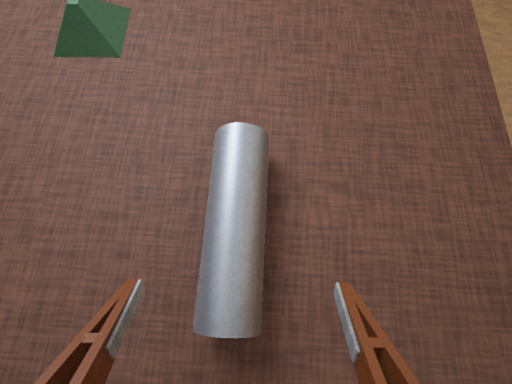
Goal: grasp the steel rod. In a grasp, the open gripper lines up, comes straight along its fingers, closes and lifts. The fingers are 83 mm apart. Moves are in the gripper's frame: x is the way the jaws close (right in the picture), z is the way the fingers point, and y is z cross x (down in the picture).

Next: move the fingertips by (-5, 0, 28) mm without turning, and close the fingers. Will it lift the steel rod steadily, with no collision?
No.

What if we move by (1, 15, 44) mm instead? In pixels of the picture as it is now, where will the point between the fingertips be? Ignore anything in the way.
(245, 243)
